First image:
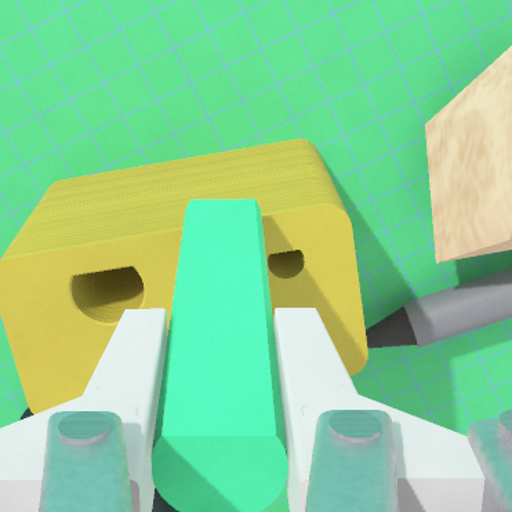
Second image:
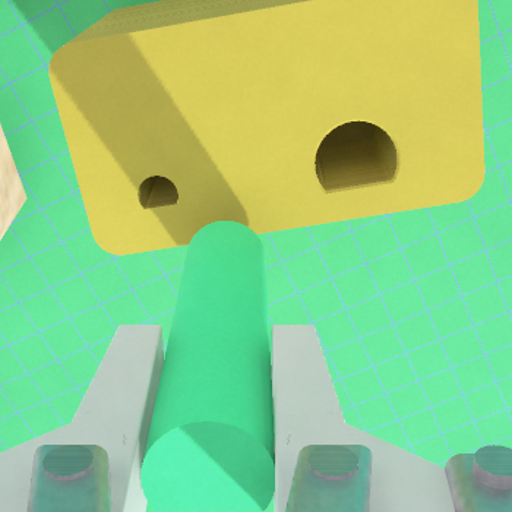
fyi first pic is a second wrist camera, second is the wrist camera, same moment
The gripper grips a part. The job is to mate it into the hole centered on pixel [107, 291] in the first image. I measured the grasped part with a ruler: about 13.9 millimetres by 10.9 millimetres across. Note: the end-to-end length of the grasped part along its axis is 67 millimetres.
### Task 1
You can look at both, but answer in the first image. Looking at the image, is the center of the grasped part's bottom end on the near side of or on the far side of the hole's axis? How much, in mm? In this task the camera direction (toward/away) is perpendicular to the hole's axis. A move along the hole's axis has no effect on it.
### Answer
19.8 mm to the near side
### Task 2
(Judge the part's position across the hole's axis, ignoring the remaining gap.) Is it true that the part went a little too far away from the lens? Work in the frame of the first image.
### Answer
No
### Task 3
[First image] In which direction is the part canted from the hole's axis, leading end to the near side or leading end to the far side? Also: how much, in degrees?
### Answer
2 degrees to the near side
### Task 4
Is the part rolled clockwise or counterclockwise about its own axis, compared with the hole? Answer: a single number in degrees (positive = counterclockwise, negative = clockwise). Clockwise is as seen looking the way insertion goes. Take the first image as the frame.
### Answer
-10
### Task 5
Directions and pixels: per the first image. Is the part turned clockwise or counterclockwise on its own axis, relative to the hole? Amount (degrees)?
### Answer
10 degrees clockwise
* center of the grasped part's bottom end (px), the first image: [223, 219]
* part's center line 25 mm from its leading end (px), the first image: [222, 282]
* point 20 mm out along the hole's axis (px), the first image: [91, 341]
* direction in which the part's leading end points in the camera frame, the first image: [0.01, -0.38, 0.93]
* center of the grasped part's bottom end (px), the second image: [226, 258]
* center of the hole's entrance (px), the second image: [356, 163]
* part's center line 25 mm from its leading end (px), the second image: [221, 316]
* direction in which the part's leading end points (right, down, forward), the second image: [-0.01, -0.43, 0.90]
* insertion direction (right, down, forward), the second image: [0.01, -0.47, 0.88]
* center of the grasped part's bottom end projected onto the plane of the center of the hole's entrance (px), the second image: [227, 249]
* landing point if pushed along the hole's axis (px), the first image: [223, 212]
